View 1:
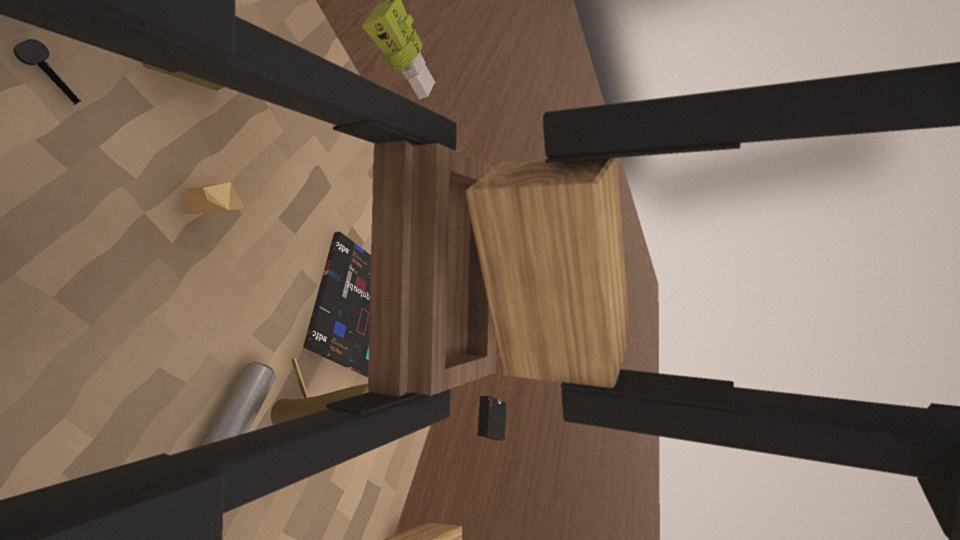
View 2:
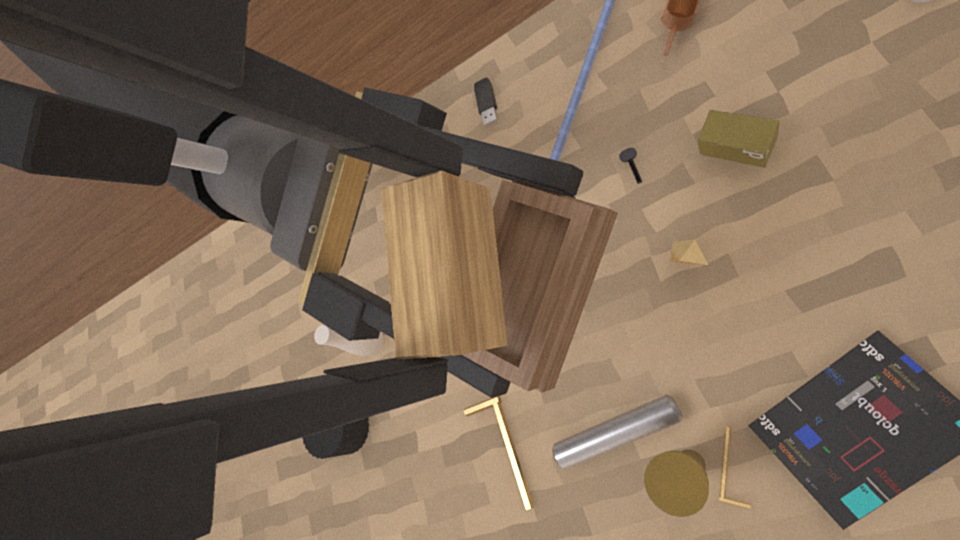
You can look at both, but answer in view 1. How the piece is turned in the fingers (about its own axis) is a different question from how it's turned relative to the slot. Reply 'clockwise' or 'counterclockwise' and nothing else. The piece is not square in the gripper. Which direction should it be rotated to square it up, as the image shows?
clockwise
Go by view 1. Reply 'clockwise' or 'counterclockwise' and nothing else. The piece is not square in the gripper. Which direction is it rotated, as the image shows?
counterclockwise
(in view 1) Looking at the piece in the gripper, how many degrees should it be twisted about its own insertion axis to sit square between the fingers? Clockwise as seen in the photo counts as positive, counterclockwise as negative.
11°
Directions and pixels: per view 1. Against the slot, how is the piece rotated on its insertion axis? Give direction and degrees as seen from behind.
Anticlockwise 28°
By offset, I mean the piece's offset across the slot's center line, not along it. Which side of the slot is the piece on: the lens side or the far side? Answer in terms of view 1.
the lens side
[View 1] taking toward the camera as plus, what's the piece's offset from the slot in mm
+10.3 mm
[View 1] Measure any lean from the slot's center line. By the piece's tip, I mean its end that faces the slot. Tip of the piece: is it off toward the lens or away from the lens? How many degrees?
Toward the lens, 2°
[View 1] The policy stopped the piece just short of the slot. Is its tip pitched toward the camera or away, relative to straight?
Its tip is pitched toward the camera.
